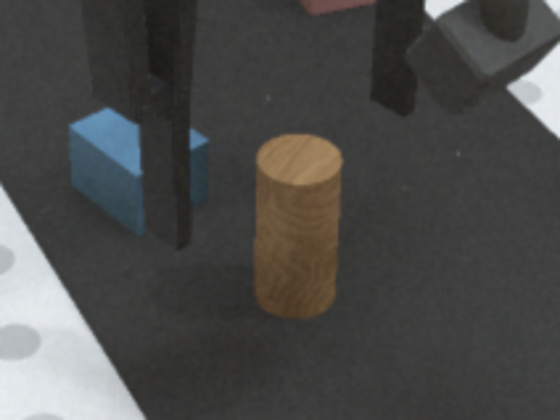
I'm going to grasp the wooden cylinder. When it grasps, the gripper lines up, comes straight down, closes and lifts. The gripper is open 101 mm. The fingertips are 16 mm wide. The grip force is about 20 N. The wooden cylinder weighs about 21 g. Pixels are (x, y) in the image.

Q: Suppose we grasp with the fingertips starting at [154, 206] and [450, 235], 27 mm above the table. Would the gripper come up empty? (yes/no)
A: no
